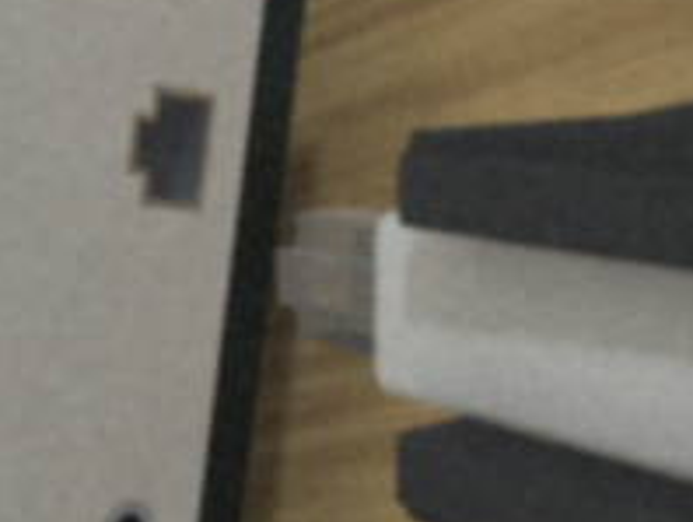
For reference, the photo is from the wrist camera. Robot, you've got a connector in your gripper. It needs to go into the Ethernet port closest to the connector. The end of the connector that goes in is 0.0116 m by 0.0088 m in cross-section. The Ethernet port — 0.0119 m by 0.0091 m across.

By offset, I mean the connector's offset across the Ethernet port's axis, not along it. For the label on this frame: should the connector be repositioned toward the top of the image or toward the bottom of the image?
Top

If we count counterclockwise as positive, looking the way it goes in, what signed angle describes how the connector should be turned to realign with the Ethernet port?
-9°
